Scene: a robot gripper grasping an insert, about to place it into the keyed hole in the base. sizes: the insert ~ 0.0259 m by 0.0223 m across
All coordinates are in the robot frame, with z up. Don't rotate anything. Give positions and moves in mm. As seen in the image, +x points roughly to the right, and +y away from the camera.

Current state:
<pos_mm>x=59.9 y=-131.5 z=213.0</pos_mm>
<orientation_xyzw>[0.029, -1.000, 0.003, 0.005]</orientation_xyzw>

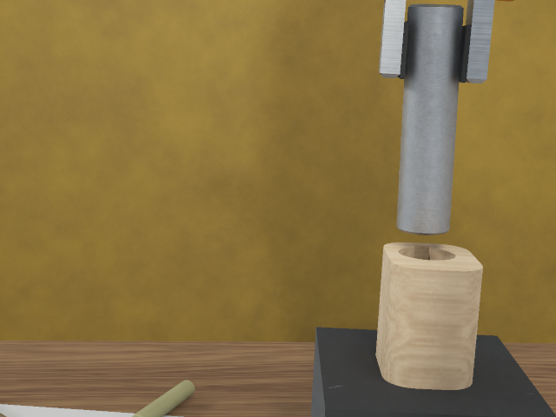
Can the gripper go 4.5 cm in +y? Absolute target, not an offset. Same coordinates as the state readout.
x=59.9 y=-86.5 z=213.0
